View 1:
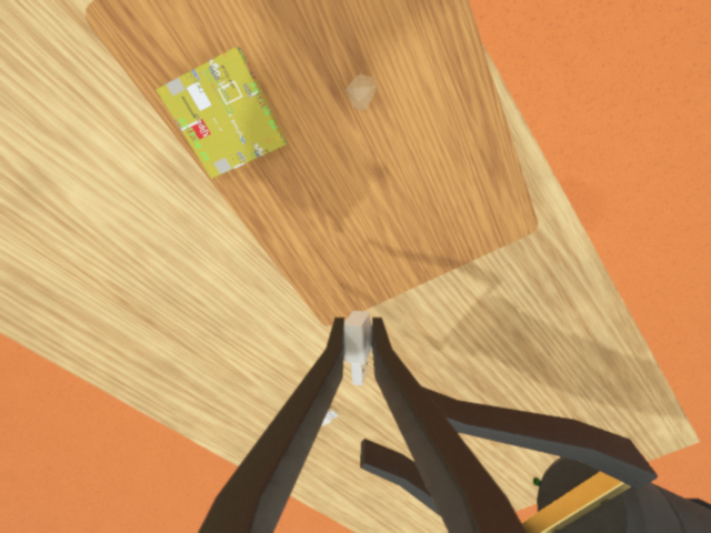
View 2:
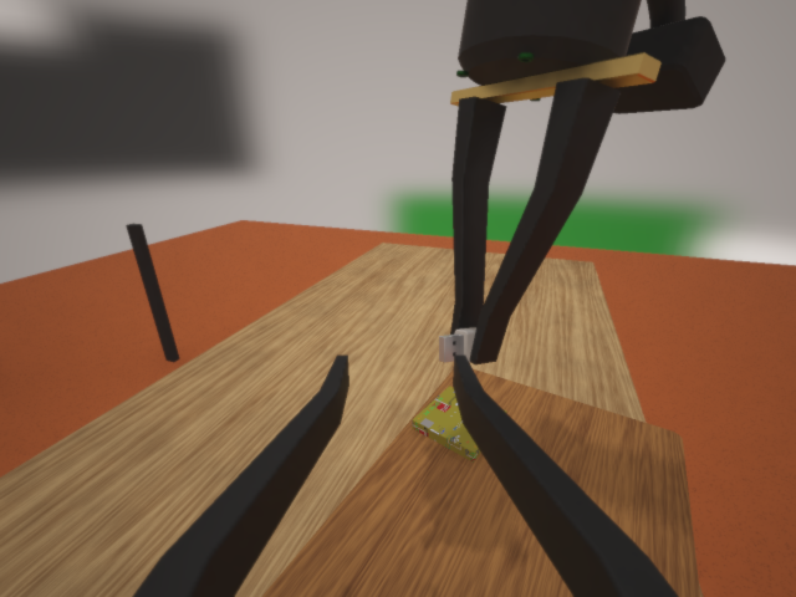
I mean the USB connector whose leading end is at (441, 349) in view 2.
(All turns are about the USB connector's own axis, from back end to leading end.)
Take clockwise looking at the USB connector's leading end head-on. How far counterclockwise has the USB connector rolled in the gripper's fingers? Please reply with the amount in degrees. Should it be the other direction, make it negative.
17
